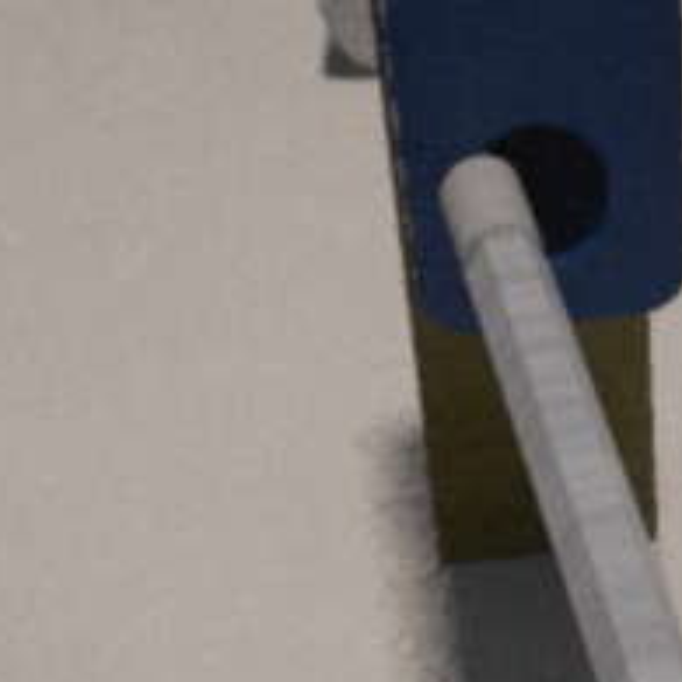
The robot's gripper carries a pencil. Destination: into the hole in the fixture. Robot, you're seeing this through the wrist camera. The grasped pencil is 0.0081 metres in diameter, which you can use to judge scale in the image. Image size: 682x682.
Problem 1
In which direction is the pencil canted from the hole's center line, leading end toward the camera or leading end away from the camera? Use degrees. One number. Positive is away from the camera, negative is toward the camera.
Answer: -7
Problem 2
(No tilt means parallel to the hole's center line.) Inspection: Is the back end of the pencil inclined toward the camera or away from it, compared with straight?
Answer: The back end is inclined 7° away from the camera.
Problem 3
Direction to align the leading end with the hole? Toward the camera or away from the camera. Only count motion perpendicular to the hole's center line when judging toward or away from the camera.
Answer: Away
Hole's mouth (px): (540, 197)
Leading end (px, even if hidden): (478, 187)
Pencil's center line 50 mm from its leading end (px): (588, 507)
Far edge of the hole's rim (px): (553, 261)
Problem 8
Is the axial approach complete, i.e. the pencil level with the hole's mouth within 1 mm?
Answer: Yes
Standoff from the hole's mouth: 0.6 mm
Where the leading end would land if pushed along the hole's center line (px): (477, 185)
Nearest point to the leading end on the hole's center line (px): (541, 199)
